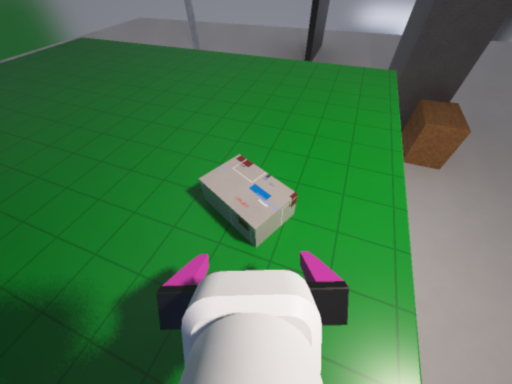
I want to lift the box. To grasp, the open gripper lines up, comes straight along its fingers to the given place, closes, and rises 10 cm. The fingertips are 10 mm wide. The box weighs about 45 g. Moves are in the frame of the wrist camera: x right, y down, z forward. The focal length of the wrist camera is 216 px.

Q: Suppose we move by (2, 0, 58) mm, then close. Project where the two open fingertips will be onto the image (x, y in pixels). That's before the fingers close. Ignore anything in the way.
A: (224, 241) and (289, 239)

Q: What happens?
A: A finger catches its edge, and pushes it aside.
